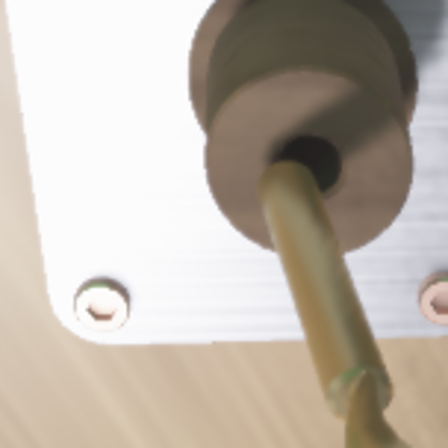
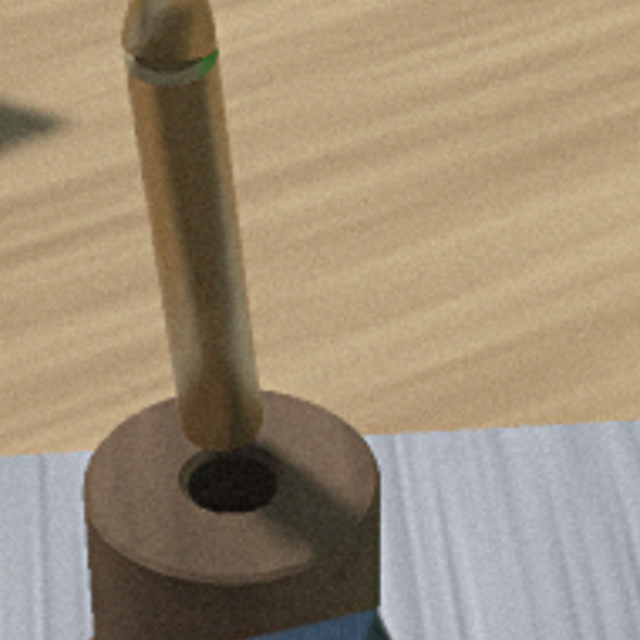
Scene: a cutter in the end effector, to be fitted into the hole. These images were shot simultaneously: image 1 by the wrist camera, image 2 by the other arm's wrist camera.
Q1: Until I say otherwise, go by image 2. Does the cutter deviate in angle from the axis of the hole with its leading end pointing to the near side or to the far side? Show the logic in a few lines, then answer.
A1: If it were straight, the cutter would be seen about 50° from end-on
It's seen about 41° from end-on
Its back end leans 50 - 41 = 9° to the near side, so its leading end points to the far side
Answer: Far side
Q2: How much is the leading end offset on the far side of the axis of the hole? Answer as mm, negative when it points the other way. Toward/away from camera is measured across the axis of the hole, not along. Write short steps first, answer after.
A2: Image 2: leading end at (222, 425), hole at (232, 478)
Image 1: leading end at (285, 184), hole at (310, 168)
Let g be the gap along the axis, d the offset away from image 2's camera, and s the offset to the right in image 2
s ≈ -0.5 mm
In image 2 it looks 3.5 mm out along the axis: 0.75 g + 0.66 d = 3.5
In image 1 it looks -2.4 mm across the axis (right is positive): -1.0 d + 0.08 s = -2.4
Solving: g = 2.6 mm, d = 2.4 mm
Answer: +2.4
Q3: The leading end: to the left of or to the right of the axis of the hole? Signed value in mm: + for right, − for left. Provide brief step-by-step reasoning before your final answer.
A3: Leading end at (222, 425), hole at (232, 478)
Gap along the axis ≈ 2.5 mm
Pushed straight in, it lands at (223, 455)
Its miss has a component of 8.3 px left
Scale that way ≈ 15.34 px/mm
Offset = 8.3 / 15.34 = 0.5 mm
Answer: -0.5
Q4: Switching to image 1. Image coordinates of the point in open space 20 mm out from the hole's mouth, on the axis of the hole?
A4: (318, 272)
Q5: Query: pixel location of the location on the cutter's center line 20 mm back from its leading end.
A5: (328, 305)
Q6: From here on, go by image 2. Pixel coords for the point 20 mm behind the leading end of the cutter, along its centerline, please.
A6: (192, 209)
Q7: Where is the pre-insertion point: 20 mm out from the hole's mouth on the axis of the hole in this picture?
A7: (224, 231)
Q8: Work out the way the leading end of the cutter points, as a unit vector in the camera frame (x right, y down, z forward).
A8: [-0.01, 0.63, 0.78]
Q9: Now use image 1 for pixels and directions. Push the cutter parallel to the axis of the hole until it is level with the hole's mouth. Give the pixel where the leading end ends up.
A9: (284, 172)
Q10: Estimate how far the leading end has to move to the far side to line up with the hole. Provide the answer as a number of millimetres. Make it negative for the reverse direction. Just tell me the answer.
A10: -0.4
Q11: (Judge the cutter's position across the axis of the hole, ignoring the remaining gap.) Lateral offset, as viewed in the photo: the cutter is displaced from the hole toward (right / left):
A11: Left
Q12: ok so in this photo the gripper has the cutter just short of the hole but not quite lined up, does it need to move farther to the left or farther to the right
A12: farther to the right
